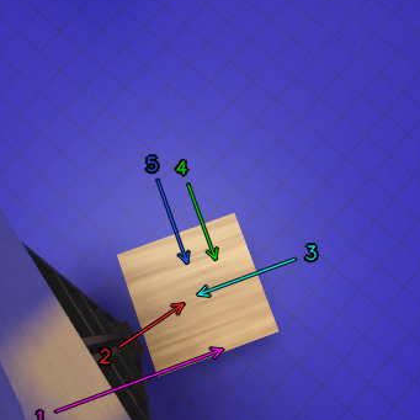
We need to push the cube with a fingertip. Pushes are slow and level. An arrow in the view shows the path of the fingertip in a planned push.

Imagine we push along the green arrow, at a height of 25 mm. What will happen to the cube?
It slides, and turns clockwise by about 15° (seen from above).

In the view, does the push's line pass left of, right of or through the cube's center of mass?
Right of it

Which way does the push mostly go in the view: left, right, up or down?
down

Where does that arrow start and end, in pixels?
From (188, 184) to (215, 259)
